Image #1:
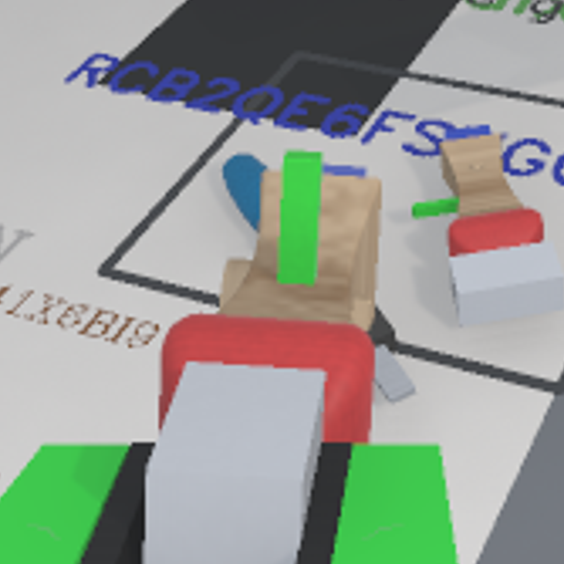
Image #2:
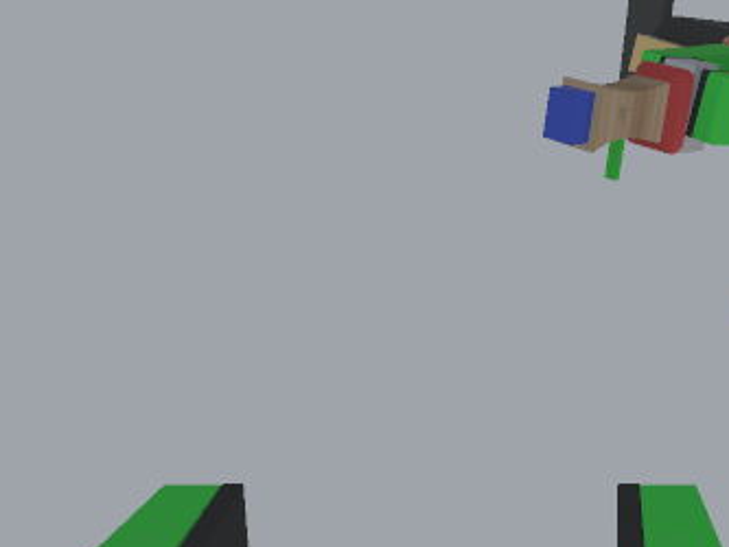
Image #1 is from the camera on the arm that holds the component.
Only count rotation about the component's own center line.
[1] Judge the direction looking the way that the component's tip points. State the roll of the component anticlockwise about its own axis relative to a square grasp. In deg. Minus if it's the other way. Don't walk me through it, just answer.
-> -4.3
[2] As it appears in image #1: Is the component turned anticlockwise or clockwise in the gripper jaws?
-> clockwise
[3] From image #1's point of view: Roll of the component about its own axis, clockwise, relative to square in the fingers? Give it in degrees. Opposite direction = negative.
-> 4.3
